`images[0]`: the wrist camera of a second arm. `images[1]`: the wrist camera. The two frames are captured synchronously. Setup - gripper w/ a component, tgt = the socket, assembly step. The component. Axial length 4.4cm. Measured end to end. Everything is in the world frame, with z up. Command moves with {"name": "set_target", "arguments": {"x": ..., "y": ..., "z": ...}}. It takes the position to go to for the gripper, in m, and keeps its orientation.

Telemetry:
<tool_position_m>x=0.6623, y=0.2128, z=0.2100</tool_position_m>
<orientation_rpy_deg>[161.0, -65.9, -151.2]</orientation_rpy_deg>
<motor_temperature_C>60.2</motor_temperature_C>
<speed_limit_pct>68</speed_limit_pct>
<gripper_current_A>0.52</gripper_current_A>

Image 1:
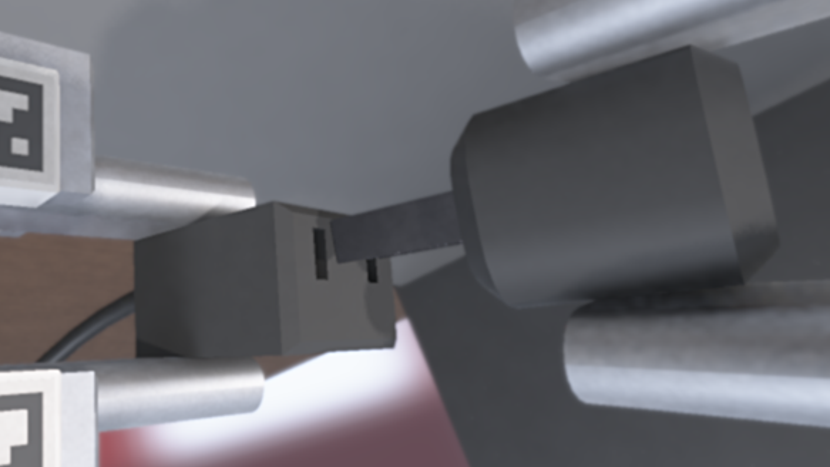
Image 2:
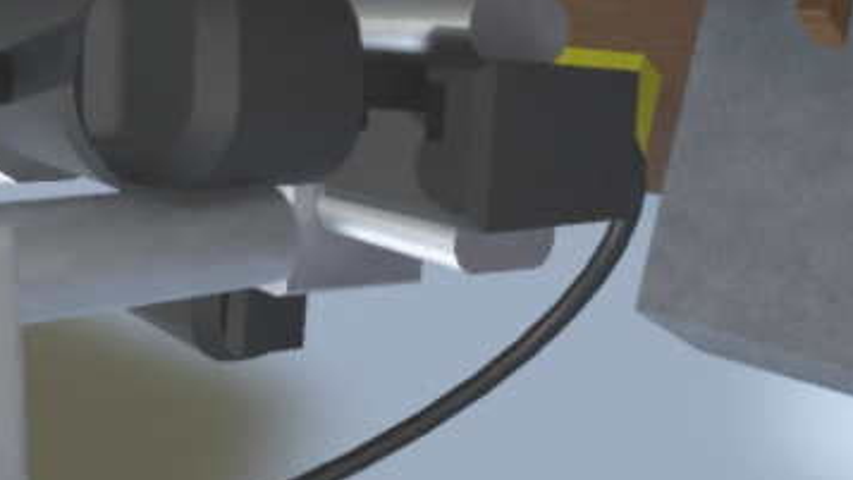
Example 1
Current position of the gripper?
x=0.6623, y=0.2128, z=0.2100
